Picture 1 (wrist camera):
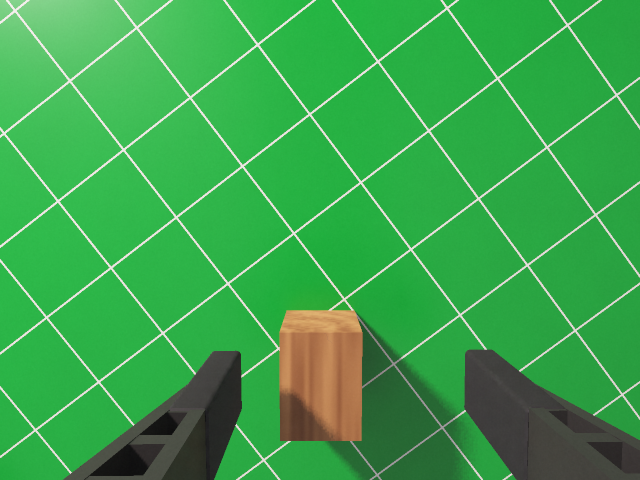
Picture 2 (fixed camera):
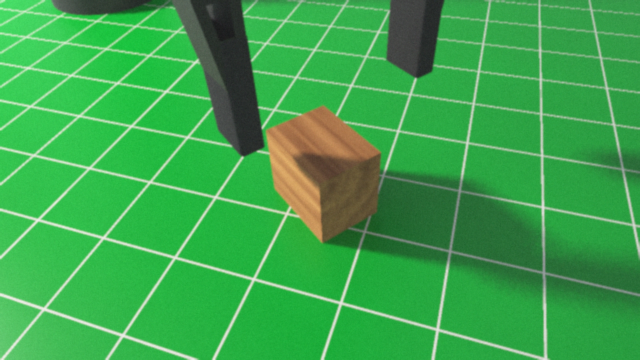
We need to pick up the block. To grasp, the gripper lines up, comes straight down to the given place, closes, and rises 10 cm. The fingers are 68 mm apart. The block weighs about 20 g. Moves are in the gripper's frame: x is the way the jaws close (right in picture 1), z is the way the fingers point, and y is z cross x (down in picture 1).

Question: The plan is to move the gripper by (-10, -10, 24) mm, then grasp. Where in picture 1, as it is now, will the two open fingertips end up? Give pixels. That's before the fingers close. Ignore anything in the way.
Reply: (224, 330) and (414, 329)

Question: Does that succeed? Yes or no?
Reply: Yes

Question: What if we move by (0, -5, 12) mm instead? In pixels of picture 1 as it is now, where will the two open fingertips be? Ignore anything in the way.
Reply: (247, 353) and (452, 352)

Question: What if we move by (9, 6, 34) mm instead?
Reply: (280, 362) and (458, 361)

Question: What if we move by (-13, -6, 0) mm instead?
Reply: (198, 361) and (421, 360)

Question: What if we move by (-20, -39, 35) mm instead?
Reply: (202, 245) and (382, 244)

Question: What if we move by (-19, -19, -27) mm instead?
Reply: (143, 345) and (424, 344)

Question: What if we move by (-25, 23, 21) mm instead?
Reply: (184, 421) and (375, 421)
